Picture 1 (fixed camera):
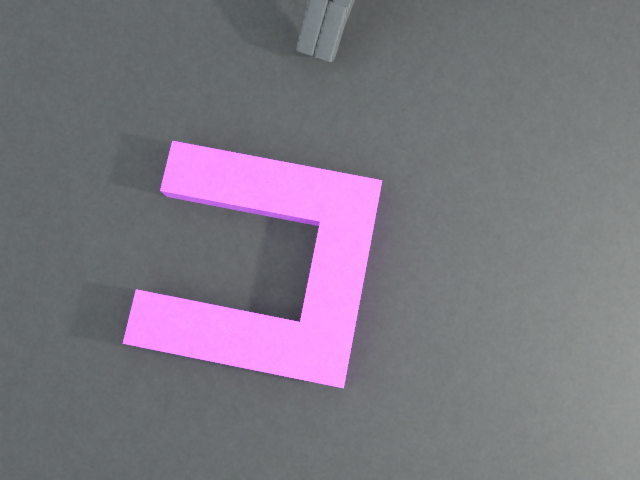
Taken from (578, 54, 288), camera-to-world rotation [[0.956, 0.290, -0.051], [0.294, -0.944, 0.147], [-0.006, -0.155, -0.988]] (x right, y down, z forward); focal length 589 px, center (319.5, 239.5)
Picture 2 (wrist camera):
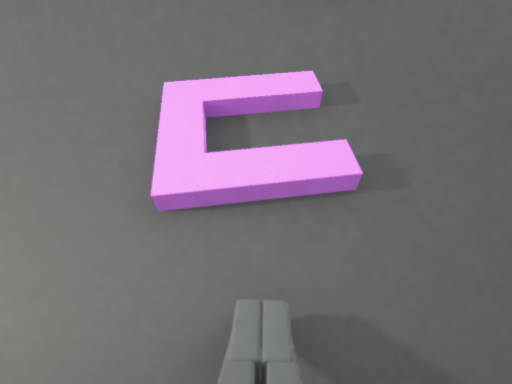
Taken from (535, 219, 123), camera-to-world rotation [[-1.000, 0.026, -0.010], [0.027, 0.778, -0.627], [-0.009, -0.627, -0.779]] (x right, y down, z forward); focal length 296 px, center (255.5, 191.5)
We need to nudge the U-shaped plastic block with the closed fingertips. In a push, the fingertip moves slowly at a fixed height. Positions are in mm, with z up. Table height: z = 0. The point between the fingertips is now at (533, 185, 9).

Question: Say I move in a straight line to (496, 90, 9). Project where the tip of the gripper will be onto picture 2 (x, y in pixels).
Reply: (320, 139)

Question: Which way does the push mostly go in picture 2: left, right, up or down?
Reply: up

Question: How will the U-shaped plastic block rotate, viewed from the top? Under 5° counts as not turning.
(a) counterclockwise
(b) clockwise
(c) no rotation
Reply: a

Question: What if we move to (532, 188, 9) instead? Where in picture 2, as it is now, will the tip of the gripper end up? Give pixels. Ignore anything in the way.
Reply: (265, 321)

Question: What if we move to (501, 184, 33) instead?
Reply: (364, 282)

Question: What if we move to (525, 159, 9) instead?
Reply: (278, 248)

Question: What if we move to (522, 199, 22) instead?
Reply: (300, 345)

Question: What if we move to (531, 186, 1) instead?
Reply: (268, 320)
